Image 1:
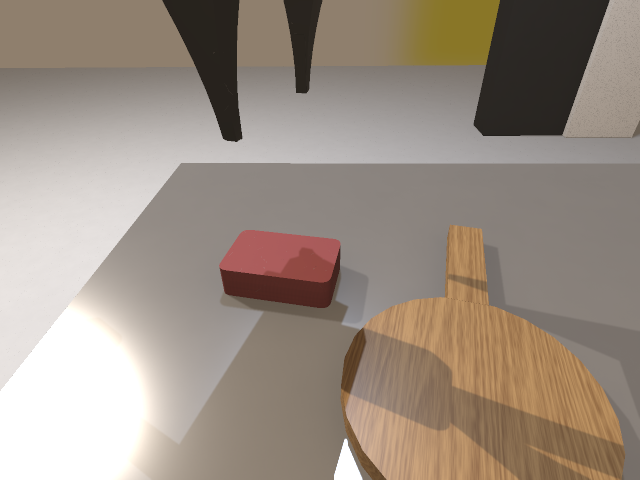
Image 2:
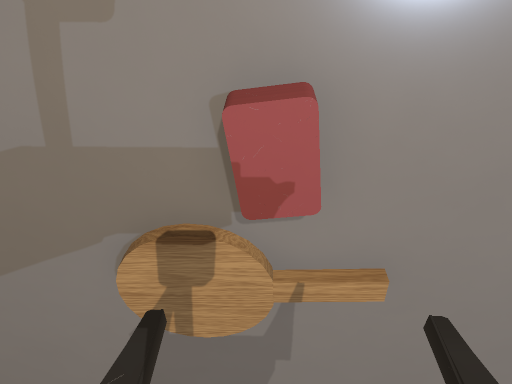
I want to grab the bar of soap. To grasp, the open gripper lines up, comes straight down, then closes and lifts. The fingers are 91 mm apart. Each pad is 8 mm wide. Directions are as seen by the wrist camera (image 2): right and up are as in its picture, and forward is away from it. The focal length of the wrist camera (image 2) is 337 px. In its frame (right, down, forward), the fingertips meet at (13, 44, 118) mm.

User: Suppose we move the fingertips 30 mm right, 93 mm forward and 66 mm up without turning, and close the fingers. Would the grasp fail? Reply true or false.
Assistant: true

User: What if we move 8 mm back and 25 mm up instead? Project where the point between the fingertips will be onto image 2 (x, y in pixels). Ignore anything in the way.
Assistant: (296, 249)

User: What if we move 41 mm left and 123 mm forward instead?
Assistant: (217, 253)

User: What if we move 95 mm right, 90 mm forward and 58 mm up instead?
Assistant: (431, 169)

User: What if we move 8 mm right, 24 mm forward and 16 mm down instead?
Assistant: (305, 335)
